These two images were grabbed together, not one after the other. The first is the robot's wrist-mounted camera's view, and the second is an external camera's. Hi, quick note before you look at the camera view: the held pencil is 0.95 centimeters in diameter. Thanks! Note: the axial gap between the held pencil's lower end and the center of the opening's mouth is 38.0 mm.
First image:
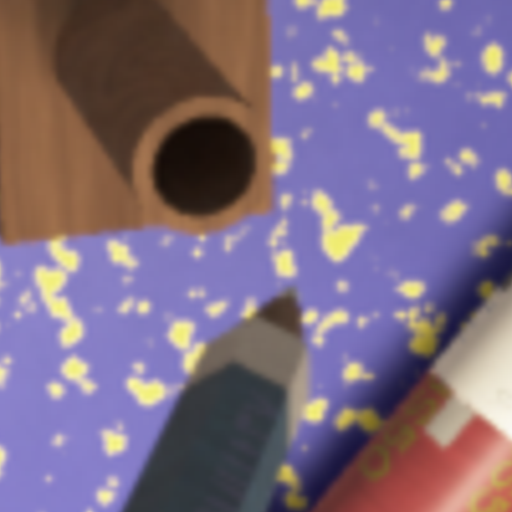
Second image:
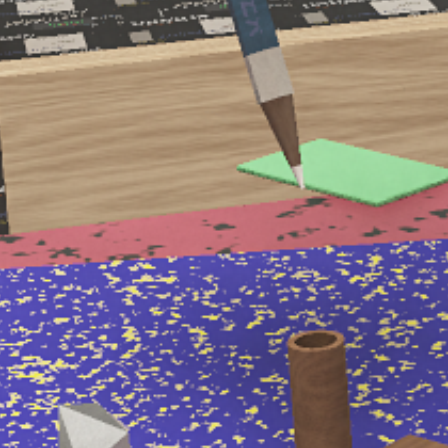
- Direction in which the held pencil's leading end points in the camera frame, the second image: [0.29, 0.95, -0.09]
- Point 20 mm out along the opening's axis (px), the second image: x=309, y=261
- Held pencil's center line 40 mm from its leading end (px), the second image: x=254, y=28
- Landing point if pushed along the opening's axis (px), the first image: x=197, y=166

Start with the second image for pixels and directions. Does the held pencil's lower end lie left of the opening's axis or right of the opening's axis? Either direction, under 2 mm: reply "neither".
neither
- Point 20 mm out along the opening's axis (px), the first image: x=252, y=228

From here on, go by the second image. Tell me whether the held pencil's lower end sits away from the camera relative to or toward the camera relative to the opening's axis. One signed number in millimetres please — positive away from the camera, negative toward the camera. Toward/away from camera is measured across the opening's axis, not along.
1
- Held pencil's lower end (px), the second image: x=302, y=188
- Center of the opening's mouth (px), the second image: x=315, y=340

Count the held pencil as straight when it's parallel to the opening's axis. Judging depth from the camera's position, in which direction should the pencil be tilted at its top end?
Toward the camera's position

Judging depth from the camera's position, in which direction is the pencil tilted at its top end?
Away from the camera's position
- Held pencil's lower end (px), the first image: x=292, y=290
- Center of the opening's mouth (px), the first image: x=204, y=166
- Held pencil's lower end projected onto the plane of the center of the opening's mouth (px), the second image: x=314, y=339

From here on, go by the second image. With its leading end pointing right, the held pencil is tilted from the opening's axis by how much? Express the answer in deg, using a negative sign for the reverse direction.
12
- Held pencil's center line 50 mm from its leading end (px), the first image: x=204, y=489

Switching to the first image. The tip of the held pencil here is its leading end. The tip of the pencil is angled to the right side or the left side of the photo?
It is angled to the right side.
